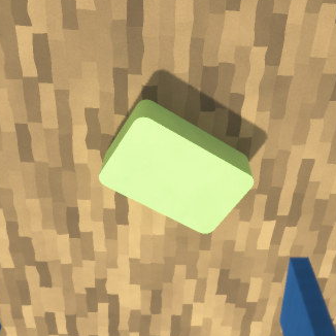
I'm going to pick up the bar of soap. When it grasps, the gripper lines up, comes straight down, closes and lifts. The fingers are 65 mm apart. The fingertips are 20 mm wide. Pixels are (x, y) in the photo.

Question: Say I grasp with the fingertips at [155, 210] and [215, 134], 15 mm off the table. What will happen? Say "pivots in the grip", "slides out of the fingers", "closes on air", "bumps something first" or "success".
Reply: success
